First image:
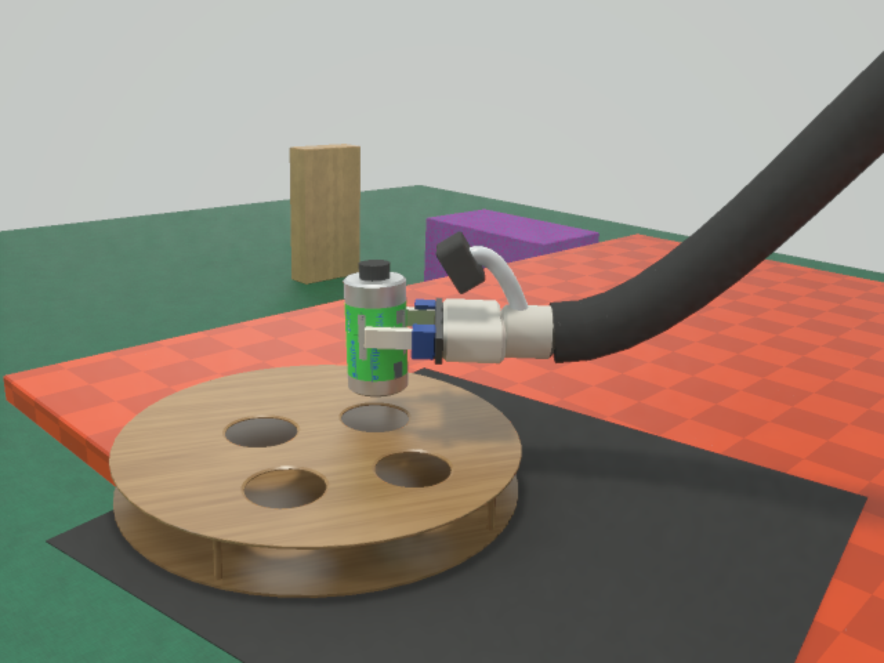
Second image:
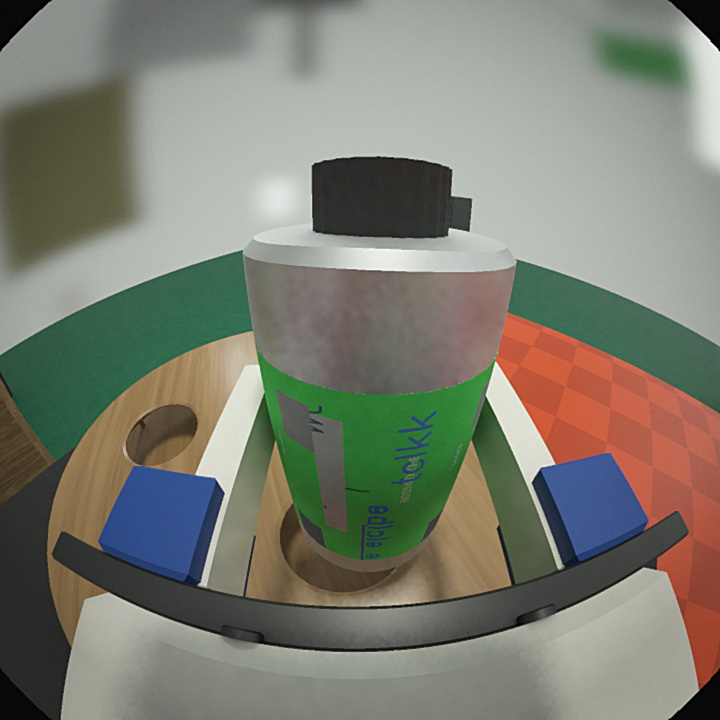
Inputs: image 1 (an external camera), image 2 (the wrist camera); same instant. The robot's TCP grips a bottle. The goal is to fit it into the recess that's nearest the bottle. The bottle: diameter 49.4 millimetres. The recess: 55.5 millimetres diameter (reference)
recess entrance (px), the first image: [375, 416]
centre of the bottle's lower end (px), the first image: [378, 386]
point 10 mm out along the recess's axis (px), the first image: [375, 405]
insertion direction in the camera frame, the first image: [-0.04, 0.95, 0.32]
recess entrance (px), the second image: [342, 531]
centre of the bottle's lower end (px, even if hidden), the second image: [367, 511]
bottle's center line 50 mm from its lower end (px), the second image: [373, 409]
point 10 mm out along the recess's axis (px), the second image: [341, 522]
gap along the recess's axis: 22 mm
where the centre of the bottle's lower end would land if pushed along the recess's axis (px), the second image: [367, 534]
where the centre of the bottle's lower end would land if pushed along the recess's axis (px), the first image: [377, 411]
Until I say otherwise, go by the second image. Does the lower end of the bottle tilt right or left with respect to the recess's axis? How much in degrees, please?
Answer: left, 1.2°
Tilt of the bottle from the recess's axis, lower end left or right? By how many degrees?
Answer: left, 1.2°
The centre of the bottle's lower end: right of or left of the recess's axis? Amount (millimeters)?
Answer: right, 10 mm
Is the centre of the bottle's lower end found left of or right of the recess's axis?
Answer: right
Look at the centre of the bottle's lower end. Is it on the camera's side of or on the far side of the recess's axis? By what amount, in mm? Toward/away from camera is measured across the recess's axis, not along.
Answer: camera's side, 2 mm
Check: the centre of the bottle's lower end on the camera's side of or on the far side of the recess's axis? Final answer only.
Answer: camera's side
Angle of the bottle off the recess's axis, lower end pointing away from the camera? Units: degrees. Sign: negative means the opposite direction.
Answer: -2.7
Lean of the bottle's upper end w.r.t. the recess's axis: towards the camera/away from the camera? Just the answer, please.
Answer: away
